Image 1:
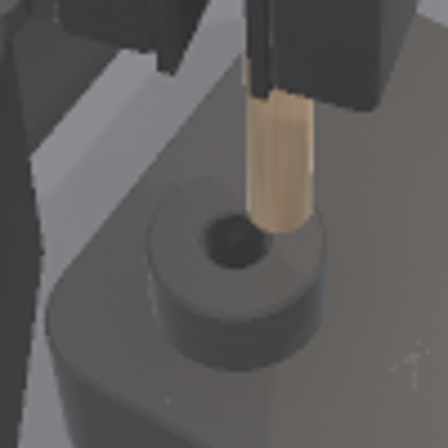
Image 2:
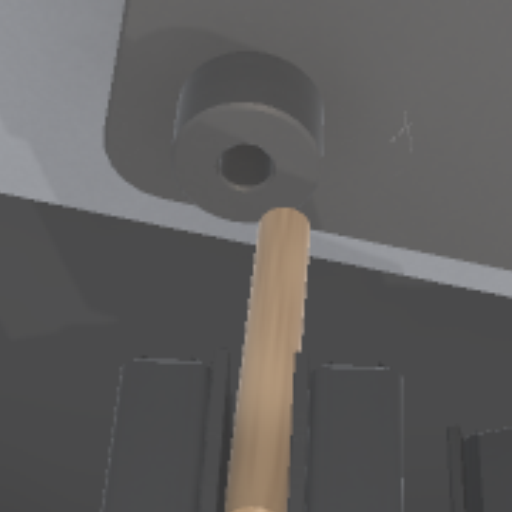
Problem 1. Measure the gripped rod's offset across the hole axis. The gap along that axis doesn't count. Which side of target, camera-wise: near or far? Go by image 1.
Near.

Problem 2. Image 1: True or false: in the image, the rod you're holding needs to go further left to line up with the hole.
True

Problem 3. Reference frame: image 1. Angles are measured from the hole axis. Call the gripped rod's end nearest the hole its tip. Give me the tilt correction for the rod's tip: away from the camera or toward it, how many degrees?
Away from the camera, 5°
